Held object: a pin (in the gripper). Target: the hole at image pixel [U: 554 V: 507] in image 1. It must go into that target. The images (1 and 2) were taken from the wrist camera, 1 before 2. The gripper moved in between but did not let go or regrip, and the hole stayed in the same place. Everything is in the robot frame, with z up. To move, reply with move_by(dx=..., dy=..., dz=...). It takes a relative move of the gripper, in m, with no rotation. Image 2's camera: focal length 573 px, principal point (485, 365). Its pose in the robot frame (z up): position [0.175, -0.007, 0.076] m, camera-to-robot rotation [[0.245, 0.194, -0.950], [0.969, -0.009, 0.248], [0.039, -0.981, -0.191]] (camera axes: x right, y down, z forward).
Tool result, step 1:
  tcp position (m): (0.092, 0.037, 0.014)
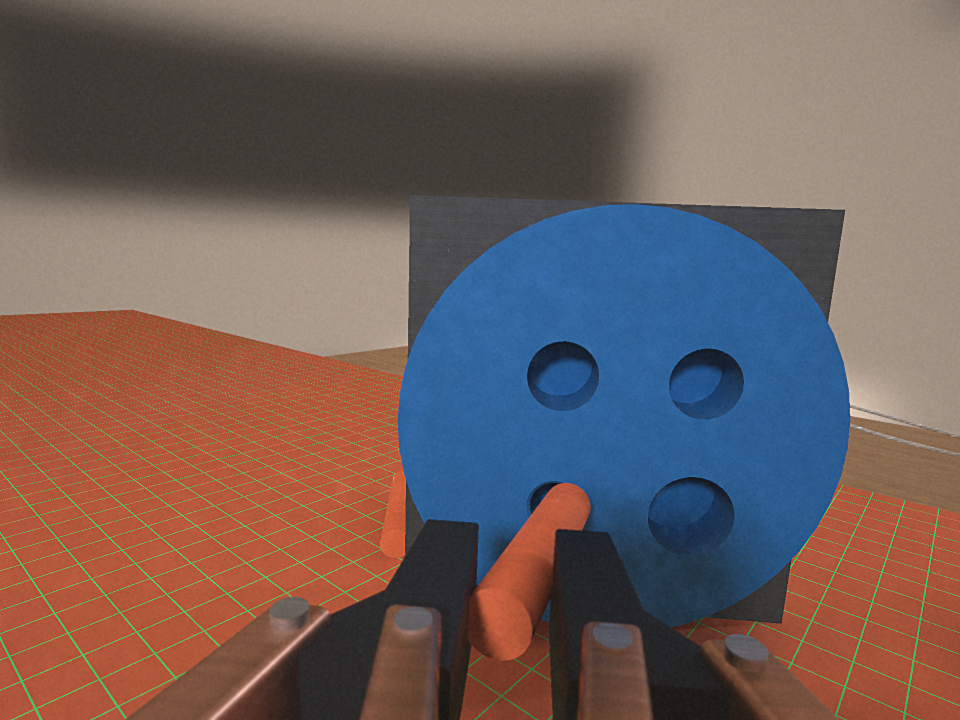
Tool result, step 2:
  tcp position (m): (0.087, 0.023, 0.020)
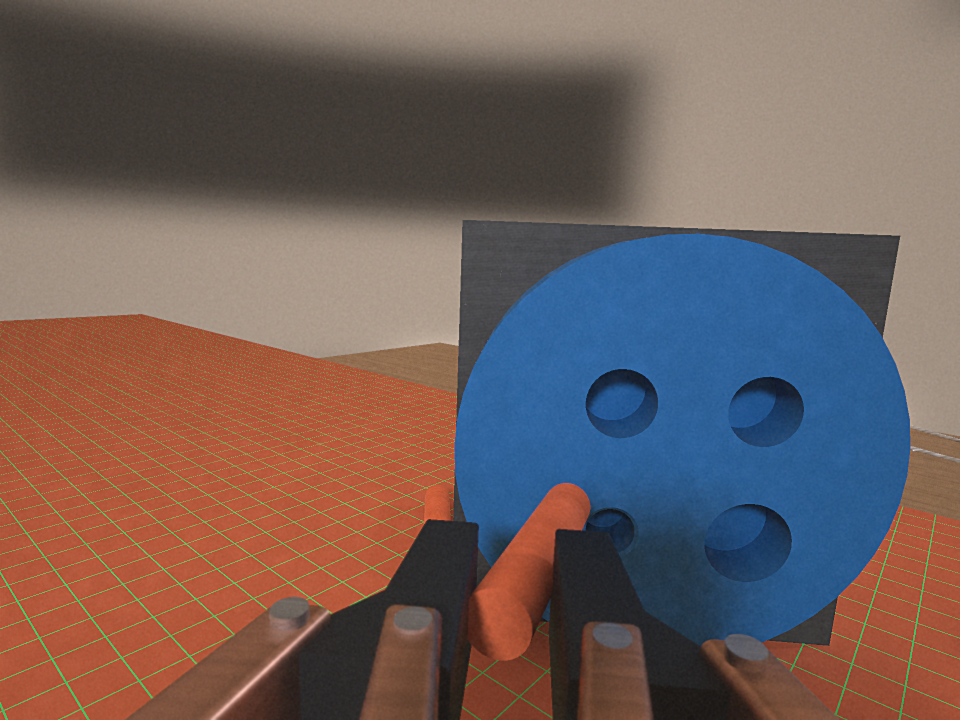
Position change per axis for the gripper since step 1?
(-0.005, -0.014, 0.006)

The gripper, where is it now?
(0.087, 0.023, 0.020)
